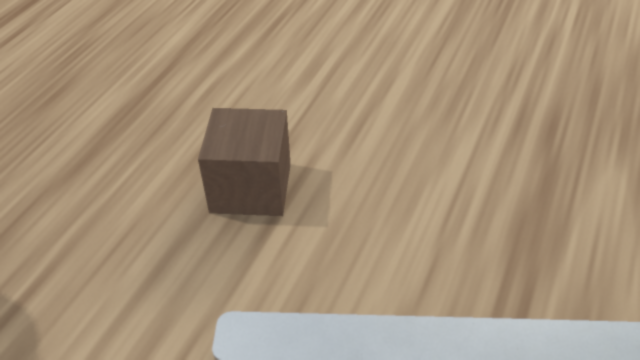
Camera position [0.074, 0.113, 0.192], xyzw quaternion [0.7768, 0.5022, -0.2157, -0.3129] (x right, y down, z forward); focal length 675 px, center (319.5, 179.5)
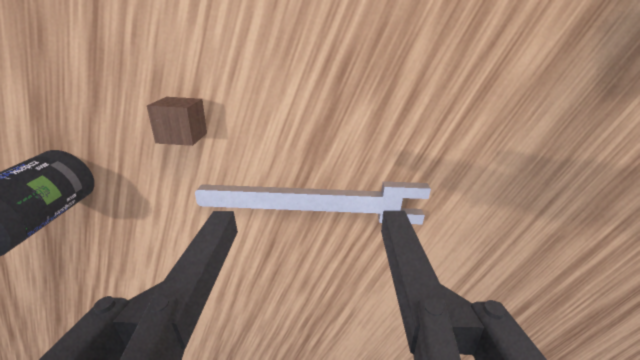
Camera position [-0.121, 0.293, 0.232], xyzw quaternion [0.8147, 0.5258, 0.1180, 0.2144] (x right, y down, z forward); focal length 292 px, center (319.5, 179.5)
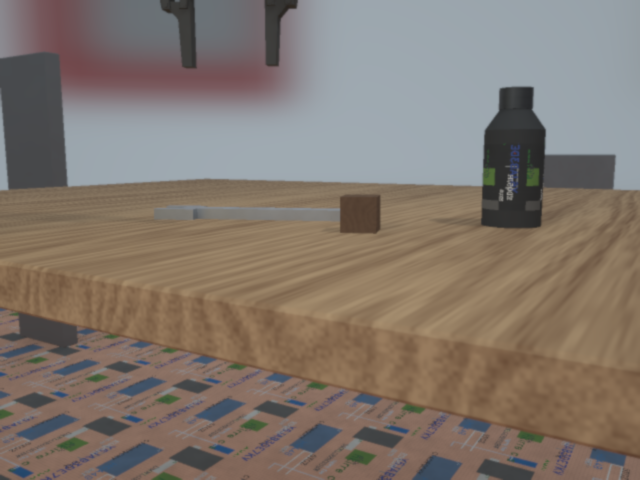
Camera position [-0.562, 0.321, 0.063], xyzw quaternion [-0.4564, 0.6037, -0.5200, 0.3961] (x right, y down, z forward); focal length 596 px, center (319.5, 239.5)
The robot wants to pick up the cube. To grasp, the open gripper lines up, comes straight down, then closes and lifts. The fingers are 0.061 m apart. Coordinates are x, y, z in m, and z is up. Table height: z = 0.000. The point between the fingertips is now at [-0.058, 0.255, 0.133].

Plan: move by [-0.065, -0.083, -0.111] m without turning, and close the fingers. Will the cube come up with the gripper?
No.

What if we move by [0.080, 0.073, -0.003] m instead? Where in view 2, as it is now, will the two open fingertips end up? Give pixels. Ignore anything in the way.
[451, 292] and [580, 294]

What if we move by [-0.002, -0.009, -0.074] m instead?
[255, 155] and [349, 154]

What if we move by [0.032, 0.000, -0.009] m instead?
[276, 259] and [401, 260]

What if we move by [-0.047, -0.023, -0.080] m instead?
[200, 99] and [300, 97]

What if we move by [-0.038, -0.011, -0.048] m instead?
[205, 119] and [323, 118]

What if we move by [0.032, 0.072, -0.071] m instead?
[392, 155] and [492, 154]

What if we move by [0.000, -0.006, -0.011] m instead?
[231, 211] and [364, 211]

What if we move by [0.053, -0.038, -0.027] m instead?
[243, 280] and [344, 281]
